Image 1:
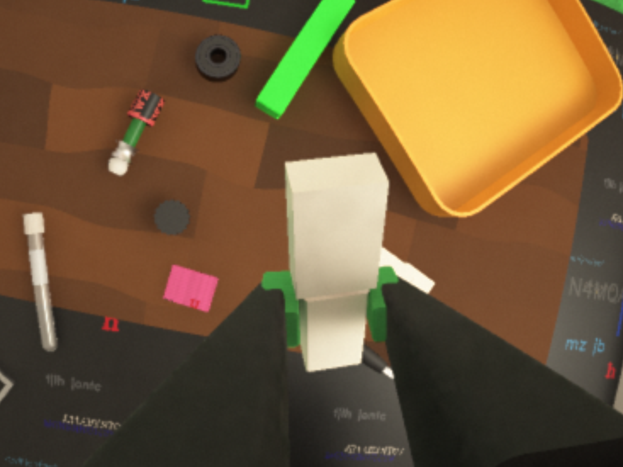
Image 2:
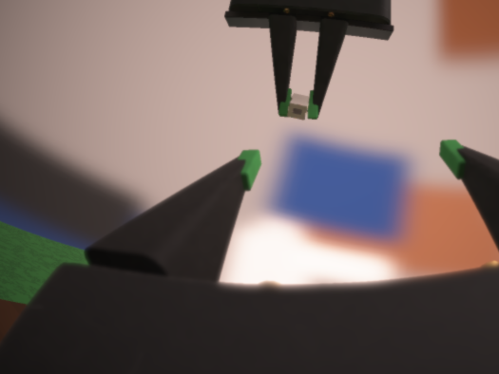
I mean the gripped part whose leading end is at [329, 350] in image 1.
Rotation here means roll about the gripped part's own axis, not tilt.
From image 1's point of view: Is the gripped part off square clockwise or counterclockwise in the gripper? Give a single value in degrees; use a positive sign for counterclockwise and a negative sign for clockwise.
7
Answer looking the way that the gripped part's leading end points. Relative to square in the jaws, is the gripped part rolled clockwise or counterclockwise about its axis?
counterclockwise
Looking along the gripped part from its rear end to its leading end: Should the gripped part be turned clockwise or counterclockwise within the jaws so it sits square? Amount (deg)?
7° clockwise
